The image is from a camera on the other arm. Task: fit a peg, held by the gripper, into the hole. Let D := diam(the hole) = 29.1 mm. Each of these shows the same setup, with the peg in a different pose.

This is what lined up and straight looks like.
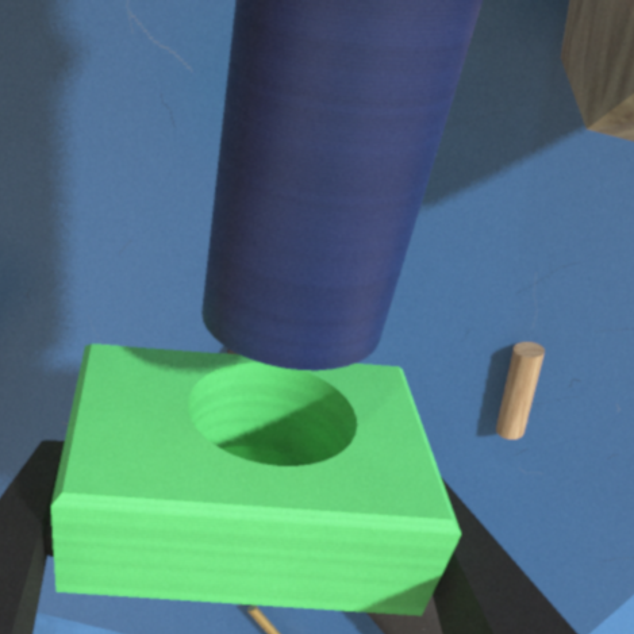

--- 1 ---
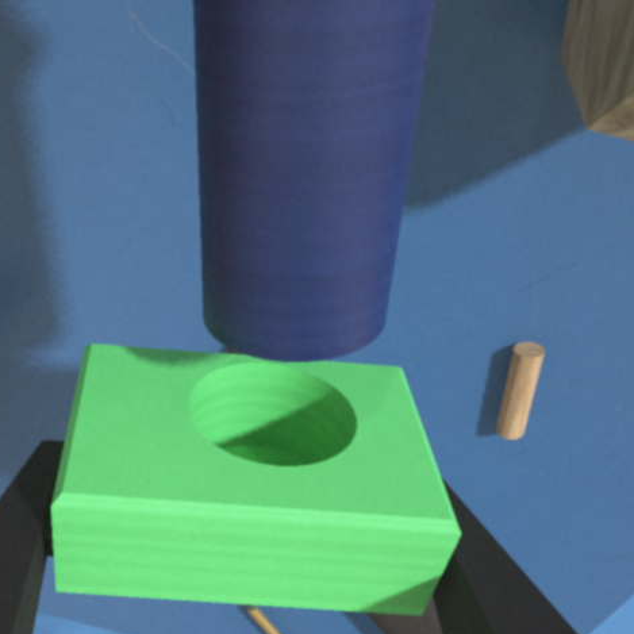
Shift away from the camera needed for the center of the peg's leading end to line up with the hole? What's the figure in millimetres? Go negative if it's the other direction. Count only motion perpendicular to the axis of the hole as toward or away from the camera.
0
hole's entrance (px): (272, 410)
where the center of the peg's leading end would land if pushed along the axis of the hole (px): (273, 410)

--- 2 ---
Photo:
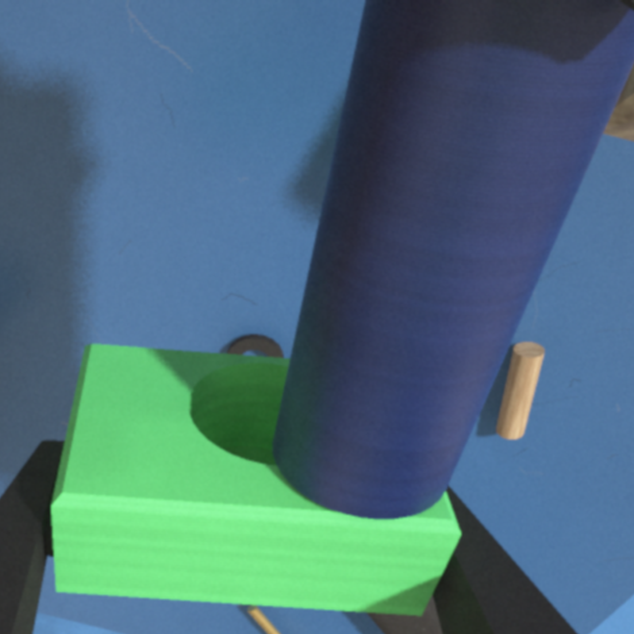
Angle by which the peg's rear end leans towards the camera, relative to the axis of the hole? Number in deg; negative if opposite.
0
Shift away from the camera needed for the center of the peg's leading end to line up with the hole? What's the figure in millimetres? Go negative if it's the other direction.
8
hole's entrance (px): (272, 410)
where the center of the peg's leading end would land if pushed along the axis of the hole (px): (357, 462)

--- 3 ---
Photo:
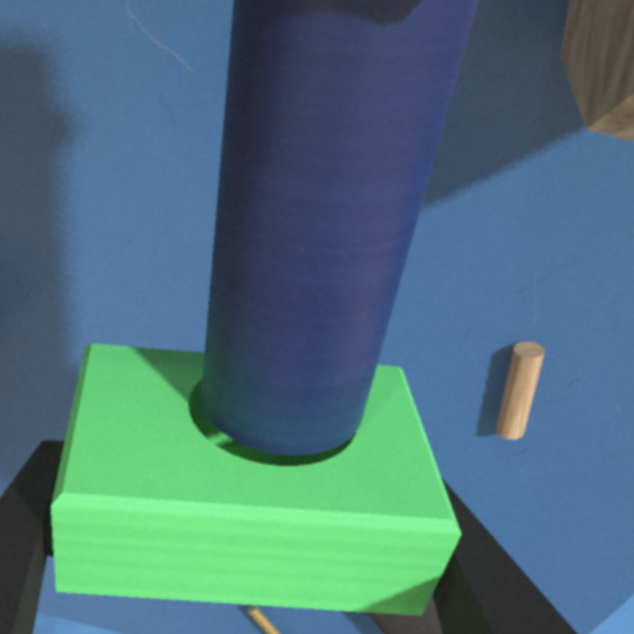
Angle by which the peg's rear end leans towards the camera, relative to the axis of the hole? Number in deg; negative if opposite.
1
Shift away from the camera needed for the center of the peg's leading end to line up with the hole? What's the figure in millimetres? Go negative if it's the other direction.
-2
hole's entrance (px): (272, 410)
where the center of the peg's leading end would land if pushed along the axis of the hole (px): (280, 405)
